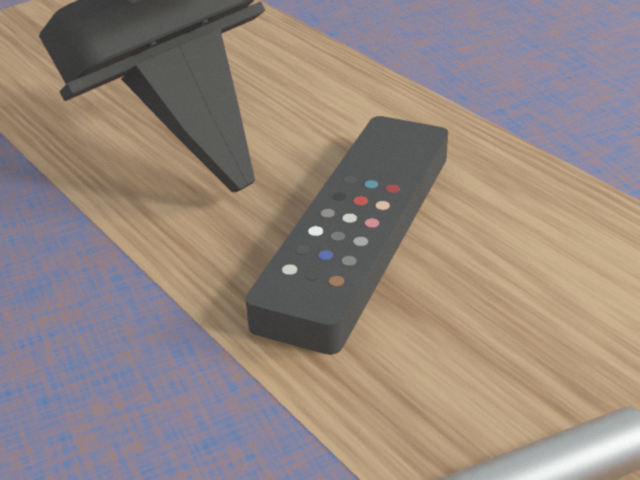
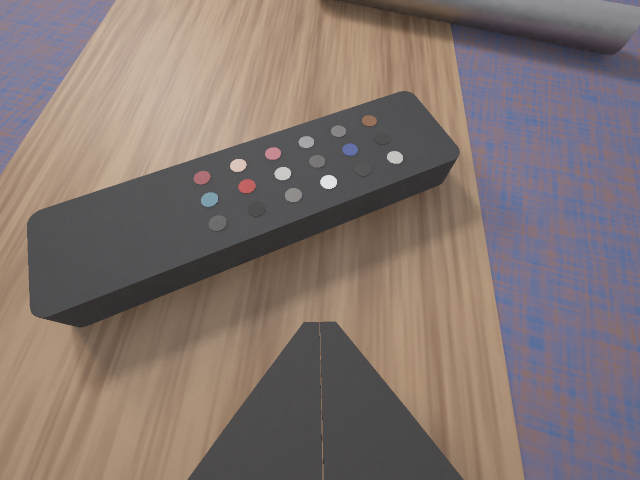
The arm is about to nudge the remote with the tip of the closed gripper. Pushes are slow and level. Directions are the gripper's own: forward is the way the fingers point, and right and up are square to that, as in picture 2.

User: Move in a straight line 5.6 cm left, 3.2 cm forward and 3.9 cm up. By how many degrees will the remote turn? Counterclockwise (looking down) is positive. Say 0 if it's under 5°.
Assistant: -19

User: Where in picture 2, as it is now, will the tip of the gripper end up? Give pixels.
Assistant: (184, 211)
